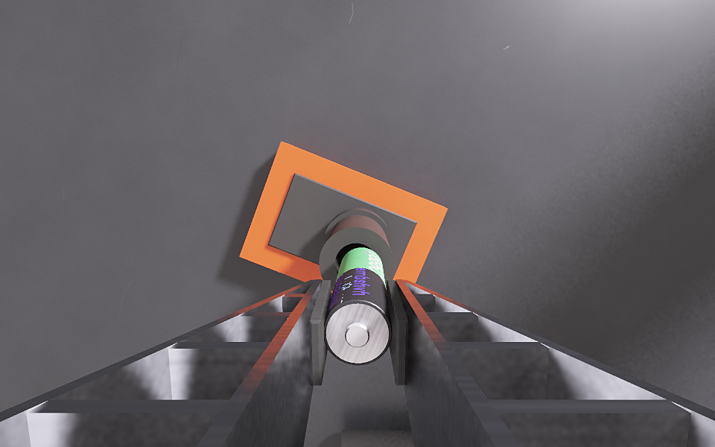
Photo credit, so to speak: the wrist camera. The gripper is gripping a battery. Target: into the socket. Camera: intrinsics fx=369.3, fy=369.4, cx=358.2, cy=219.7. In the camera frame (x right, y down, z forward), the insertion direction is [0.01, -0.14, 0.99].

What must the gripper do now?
Shift the battery 1.9 mm to the left. Then push it straight in.
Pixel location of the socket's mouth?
[356, 263]
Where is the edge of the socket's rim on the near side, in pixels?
[356, 243]
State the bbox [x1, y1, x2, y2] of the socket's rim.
[334, 243, 377, 284]
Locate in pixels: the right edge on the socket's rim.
[377, 264]
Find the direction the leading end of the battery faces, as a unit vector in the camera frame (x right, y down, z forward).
[0.02, -0.14, 0.99]
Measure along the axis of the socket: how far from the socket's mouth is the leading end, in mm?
Hard to tell from nearly end-on: about 0 to 13 mm. A look from the side would settle it.
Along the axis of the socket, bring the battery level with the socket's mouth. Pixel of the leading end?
[361, 265]
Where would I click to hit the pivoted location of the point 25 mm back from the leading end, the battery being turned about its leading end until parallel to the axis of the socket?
[361, 292]
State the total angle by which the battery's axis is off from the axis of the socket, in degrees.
0.8
